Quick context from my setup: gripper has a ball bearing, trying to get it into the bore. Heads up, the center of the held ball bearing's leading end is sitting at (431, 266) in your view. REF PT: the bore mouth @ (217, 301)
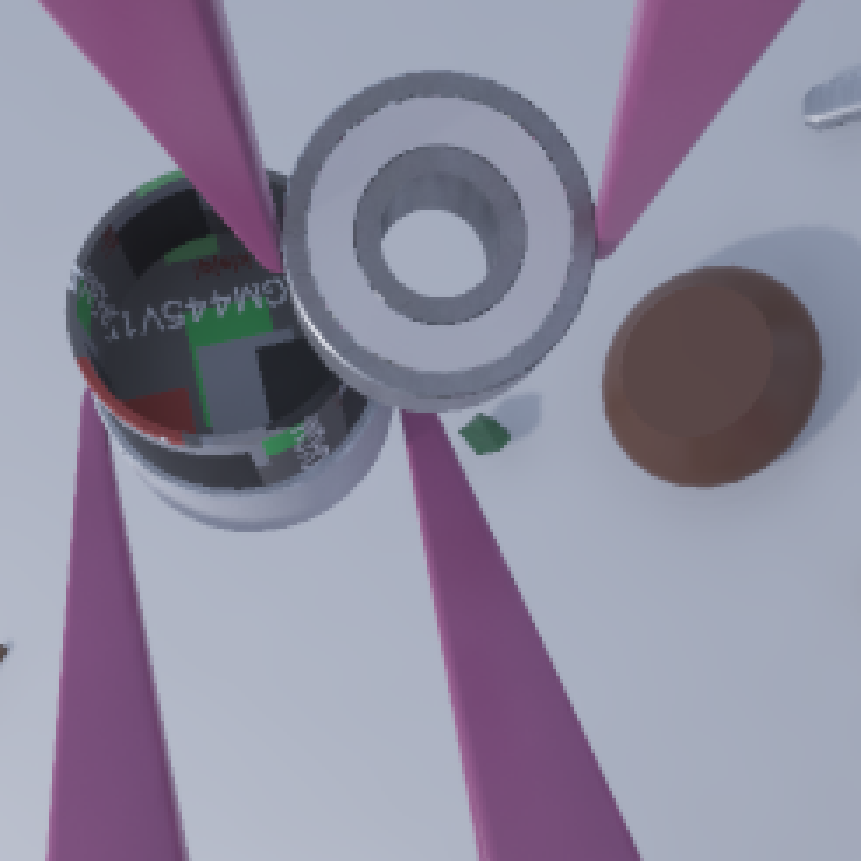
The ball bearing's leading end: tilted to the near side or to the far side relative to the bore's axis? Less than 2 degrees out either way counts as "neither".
Far side

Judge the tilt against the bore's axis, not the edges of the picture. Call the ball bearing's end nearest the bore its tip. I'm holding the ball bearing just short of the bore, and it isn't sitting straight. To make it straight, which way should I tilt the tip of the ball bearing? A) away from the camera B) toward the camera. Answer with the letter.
B
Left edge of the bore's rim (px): (79, 330)
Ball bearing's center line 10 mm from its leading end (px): (437, 246)
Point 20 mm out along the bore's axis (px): (185, 218)
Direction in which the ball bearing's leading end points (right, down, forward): [-0.06, -0.12, 0.99]
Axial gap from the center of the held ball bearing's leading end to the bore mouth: 0.0055 m
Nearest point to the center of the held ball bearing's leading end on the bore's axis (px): (209, 280)
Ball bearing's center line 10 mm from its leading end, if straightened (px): (430, 223)
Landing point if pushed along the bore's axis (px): (432, 287)
